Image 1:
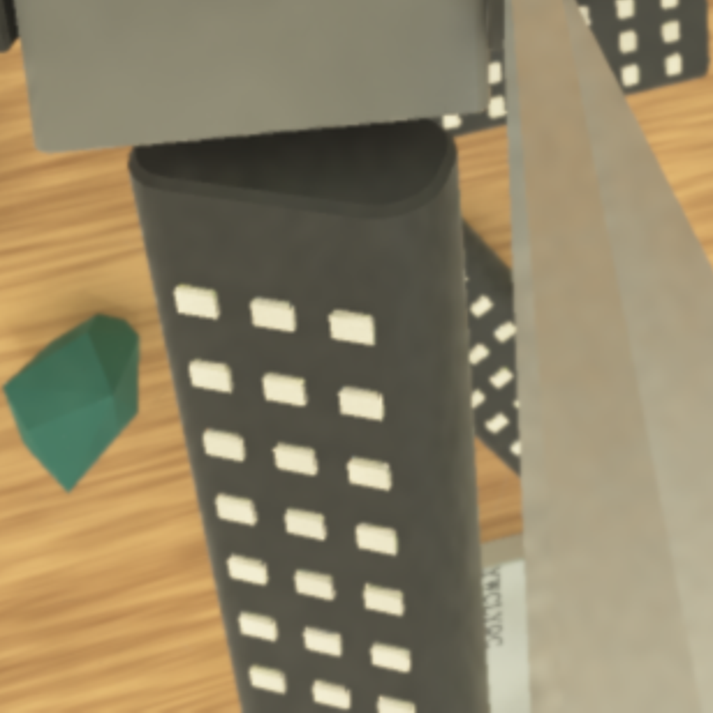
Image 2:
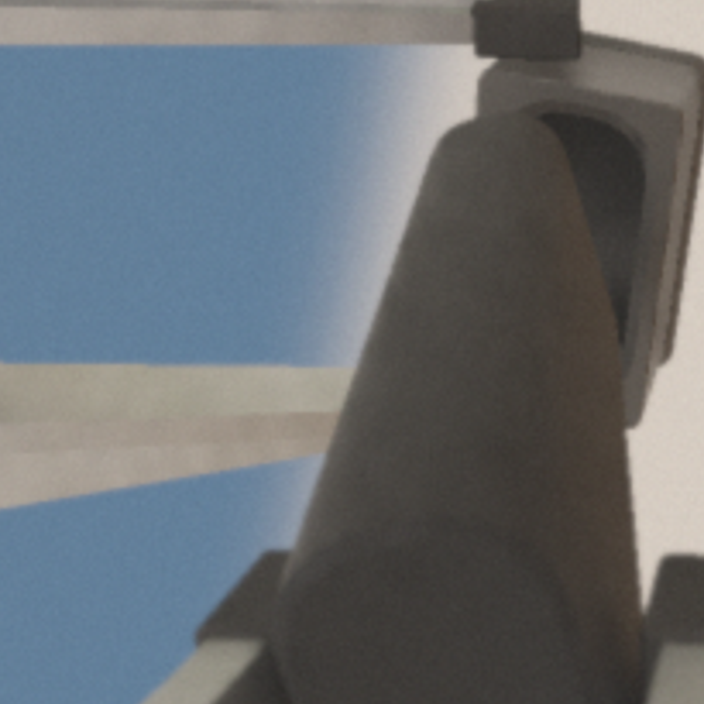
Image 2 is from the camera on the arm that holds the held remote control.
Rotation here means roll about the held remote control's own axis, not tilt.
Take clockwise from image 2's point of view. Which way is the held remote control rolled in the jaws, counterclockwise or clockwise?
Counterclockwise

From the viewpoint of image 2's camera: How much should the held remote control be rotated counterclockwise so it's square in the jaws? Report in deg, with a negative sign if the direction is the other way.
-13
